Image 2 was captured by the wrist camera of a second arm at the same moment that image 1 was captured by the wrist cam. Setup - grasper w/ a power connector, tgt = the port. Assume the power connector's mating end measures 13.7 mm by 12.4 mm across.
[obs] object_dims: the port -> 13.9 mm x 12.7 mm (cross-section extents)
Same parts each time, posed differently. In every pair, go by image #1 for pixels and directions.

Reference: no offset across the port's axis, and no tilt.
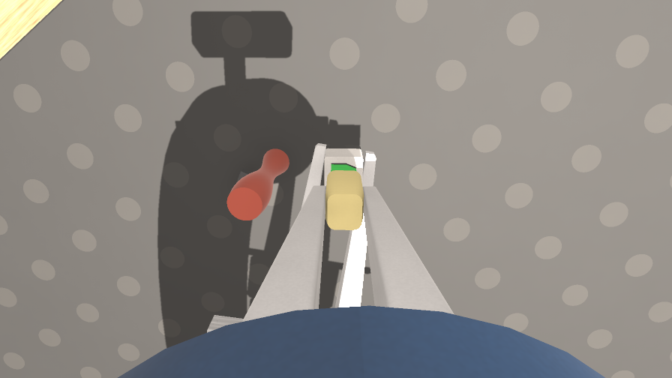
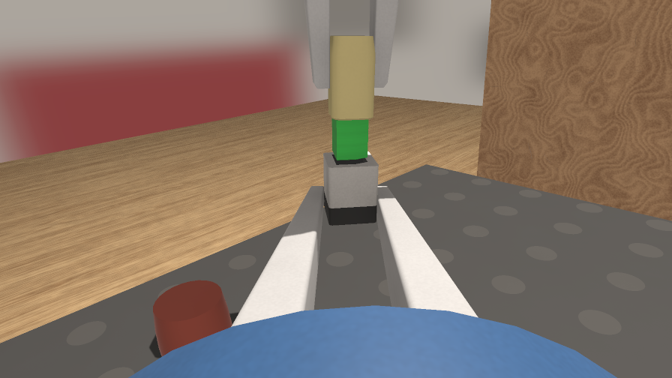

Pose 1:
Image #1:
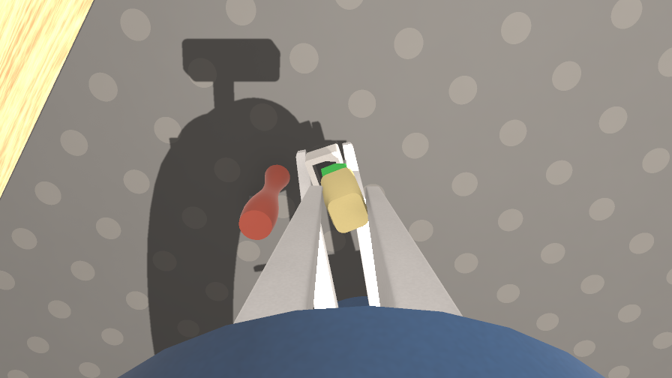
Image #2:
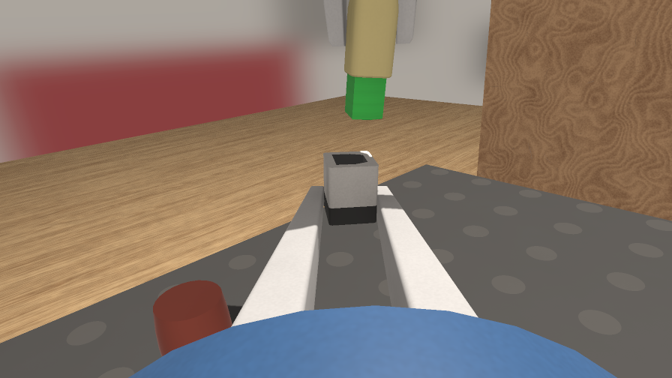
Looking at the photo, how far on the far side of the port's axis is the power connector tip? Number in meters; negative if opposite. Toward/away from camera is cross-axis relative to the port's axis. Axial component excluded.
-0.004
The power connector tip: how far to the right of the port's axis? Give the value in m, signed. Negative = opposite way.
+0.005
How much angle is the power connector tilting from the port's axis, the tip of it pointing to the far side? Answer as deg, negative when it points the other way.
-1
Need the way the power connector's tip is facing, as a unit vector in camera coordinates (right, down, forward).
[-0.11, -0.38, 0.92]

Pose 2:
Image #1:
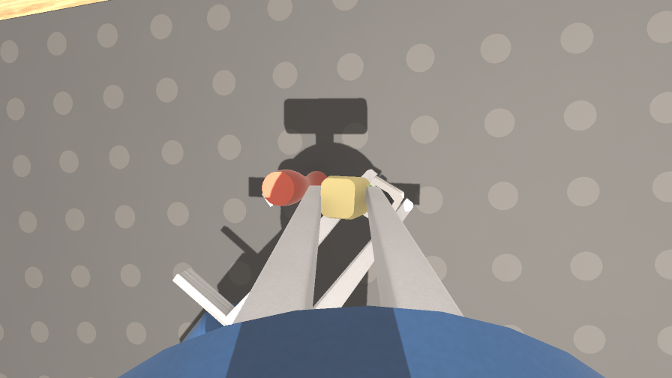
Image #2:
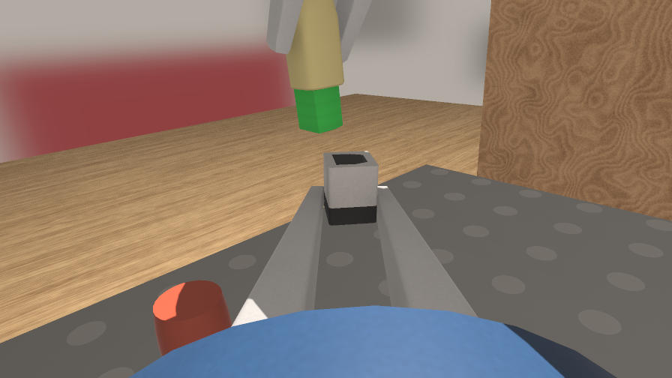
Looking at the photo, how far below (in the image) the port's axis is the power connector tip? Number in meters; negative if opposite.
-0.005
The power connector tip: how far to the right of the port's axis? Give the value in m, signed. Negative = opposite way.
-0.009
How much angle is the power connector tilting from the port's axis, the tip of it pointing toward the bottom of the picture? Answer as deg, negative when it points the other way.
+3
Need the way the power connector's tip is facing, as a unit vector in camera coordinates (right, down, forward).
[0.24, -0.03, 0.97]
